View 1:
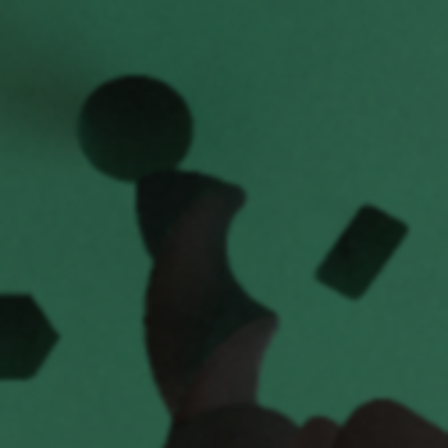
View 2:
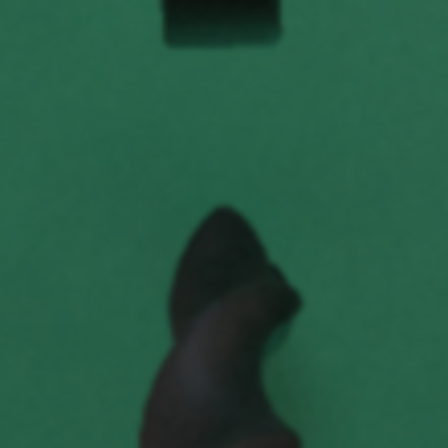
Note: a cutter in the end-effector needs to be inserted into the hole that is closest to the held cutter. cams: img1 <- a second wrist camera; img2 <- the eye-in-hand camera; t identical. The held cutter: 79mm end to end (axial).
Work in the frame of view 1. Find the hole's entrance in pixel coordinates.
(135, 129)

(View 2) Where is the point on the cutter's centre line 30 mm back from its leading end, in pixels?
(222, 426)

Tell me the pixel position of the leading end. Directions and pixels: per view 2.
(240, 261)

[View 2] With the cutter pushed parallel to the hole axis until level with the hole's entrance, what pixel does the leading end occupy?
(238, 239)

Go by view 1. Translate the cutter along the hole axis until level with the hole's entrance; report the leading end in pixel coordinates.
(188, 167)

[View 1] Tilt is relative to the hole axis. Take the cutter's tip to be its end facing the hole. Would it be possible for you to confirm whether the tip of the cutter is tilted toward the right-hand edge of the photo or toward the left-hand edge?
It is tilted toward the left-hand edge.

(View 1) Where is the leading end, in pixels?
(190, 193)

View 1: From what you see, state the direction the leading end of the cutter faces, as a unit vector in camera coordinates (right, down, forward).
[-0.12, -0.34, 0.93]

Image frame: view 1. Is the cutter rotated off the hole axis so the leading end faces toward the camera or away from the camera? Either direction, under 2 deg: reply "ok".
away

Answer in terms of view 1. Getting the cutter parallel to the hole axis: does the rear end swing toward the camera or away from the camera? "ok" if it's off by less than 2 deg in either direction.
away

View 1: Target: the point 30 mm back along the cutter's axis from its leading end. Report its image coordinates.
(217, 359)

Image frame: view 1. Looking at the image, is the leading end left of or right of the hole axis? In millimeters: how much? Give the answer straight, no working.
right, 4 mm

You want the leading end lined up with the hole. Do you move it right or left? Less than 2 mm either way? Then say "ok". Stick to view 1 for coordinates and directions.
left

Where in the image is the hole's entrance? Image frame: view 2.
(231, 309)

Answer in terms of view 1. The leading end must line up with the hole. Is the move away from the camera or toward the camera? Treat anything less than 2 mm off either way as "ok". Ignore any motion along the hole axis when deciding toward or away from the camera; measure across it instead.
toward

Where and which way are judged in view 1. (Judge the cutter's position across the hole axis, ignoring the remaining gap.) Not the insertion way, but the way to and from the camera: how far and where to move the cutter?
4 mm closer to the camera

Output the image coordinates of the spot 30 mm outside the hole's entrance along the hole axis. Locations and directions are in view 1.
(132, 295)
